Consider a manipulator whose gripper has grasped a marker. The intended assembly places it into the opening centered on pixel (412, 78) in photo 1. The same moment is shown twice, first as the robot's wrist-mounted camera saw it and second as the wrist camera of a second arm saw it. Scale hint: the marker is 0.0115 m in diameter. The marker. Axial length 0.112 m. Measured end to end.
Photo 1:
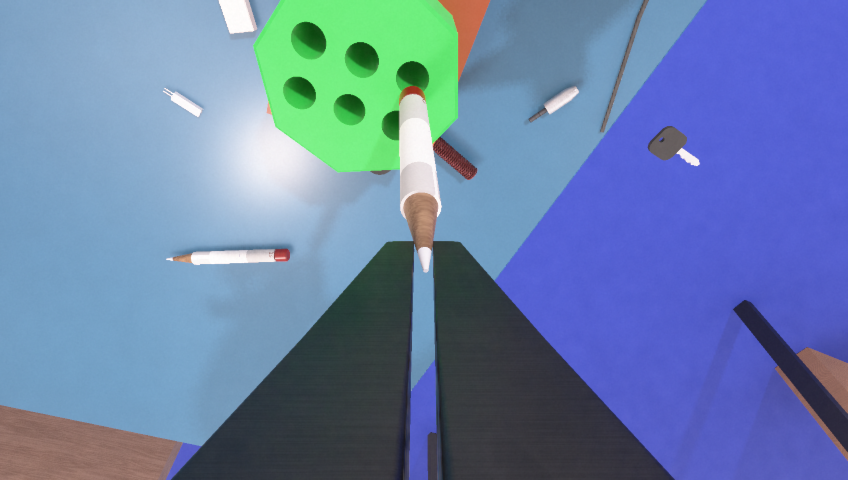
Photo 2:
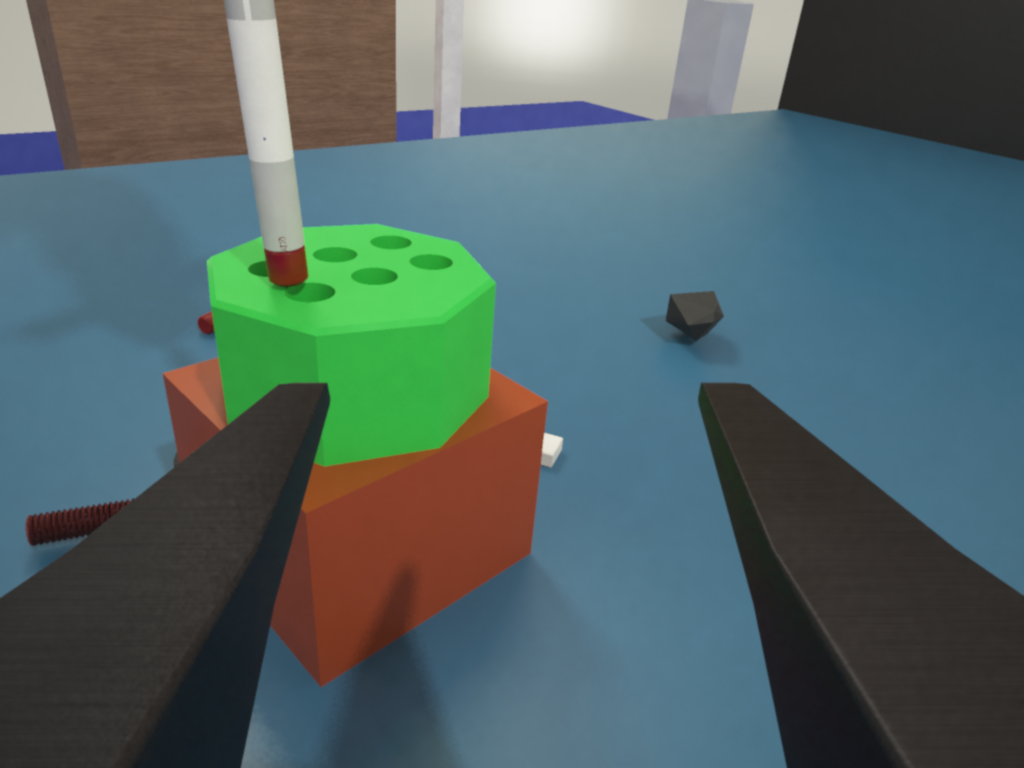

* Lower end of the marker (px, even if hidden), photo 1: [412, 98]
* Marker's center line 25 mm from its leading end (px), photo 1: [414, 120]
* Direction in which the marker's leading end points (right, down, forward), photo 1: [-0.05, -0.62, 0.78]
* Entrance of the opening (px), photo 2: [310, 292]
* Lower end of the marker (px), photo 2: [289, 280]
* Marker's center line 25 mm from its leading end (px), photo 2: [277, 197]
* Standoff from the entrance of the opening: 0.0018 m
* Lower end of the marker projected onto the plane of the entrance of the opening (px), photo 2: [289, 285]
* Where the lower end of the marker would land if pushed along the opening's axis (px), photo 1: [412, 97]
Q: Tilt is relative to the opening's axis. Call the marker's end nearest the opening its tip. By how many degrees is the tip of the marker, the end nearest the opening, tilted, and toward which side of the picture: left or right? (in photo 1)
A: 3.0° to the left
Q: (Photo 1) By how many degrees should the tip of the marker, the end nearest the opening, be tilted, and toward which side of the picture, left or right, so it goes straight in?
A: 3.0° to the right
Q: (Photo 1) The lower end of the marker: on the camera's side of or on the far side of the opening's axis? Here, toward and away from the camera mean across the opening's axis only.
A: Far side
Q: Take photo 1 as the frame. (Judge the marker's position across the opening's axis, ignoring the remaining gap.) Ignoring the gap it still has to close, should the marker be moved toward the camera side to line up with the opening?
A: Yes
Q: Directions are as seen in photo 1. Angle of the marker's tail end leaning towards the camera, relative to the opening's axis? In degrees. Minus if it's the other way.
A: -1.2
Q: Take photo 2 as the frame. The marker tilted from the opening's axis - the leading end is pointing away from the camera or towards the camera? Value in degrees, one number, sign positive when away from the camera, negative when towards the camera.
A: 1.1
